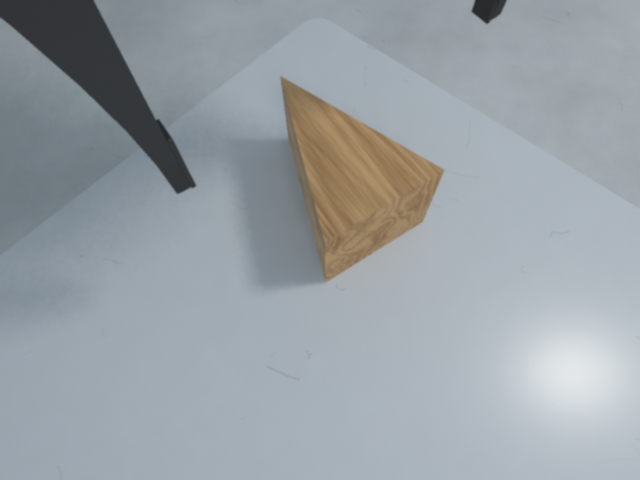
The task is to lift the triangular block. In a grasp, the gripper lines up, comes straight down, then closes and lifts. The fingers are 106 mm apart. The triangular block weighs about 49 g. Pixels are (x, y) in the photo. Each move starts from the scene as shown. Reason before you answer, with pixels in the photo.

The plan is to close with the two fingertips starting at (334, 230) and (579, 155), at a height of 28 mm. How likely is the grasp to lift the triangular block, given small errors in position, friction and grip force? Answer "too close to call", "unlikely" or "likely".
Way in: a finger hits the triangular block at (335, 222).
Answer: unlikely

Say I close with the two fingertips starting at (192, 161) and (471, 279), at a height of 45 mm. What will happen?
Way in: clear.
Between the pads: nothing. They close 4 mm short of it.
Answer: The fingers miss it, and close on air.

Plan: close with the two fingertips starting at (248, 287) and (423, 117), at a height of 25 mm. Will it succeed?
Way in: clear.
The fingers overlap it by 16 mm from their tips.
Width at the pads: 42 mm
Once gripped, the pads press on it about 20° from head-on.
Weight: about 49 g
Center of mass: (345, 186), 6 mm horizontally from the middle of where it's gripped
The pads can hold that.
Answer: Yes
